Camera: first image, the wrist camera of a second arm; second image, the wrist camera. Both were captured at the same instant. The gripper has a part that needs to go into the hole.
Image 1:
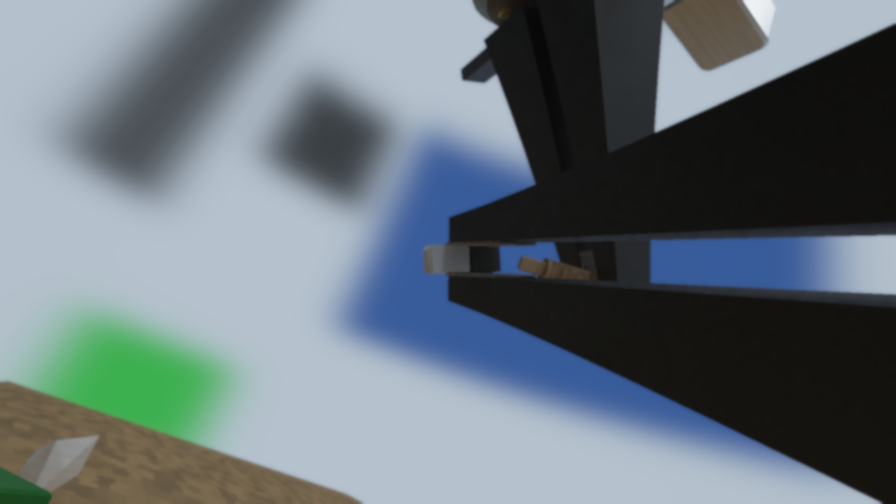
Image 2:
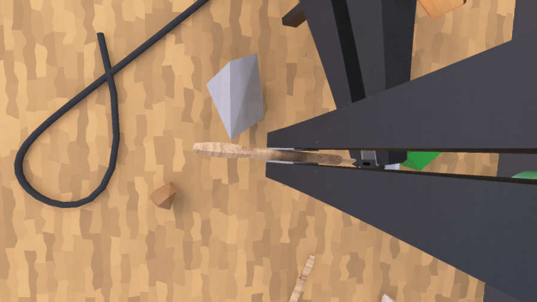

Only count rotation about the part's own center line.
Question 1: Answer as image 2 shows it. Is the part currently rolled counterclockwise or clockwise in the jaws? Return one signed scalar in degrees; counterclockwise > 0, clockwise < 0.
20
